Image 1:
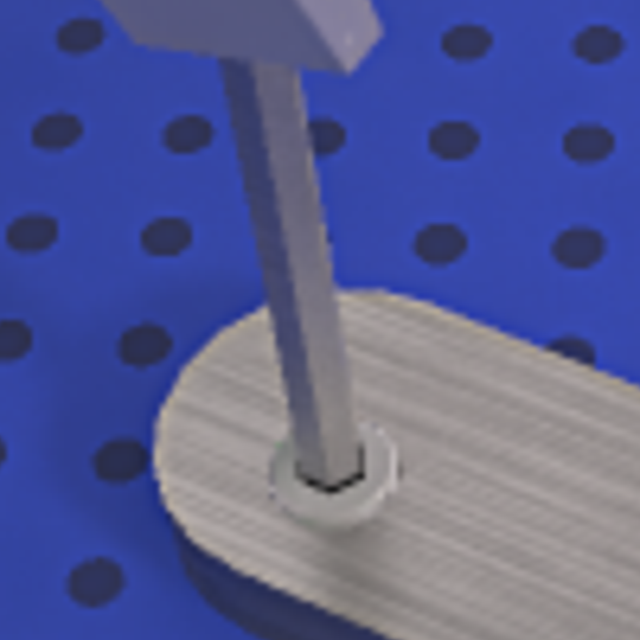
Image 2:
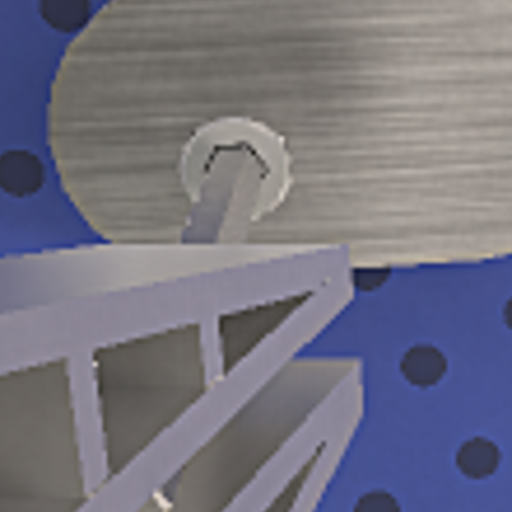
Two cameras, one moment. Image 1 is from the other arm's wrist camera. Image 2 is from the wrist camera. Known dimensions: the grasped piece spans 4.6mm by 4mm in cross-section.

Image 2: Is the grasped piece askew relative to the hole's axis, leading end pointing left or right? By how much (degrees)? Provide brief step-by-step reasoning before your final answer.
Leading end at [236, 170]
20 mm back along its center line: [215, 229]
If it were straight, that would be at [215, 228]
The difference has a component of 0.5 px right
At about 14.46 px/mm, that's 0.5 / 14.46 = 0.0 mm
Its rear end leans asin(0.0 / 20) = 0° that way
Final answer: 0 degrees
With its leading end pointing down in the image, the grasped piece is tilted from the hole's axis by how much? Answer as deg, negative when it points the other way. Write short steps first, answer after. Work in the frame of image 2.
Leading end at [236, 170]
20 mm back along its center line: [215, 229]
If it were straight, that would be at [215, 228]
The difference has a component of 0.9 px down in the image
At about 13.31 px/mm, that's 0.9 / 13.31 = 0.1 mm
Its rear end leans asin(0.1 / 20) = 0° that way
Final answer: 0
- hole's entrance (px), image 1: [331, 463]
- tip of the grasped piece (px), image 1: [332, 461]
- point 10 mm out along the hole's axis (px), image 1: [314, 372]
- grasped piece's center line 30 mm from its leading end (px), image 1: [277, 165]
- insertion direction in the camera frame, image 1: [0.08, 0.62, 0.78]
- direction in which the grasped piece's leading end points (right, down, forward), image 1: [0.08, 0.62, 0.78]
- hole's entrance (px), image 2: [235, 170]
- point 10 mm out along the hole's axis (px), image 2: [226, 198]
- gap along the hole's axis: 0.2 mm
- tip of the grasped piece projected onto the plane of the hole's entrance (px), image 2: [236, 170]
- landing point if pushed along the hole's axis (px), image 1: [332, 463]
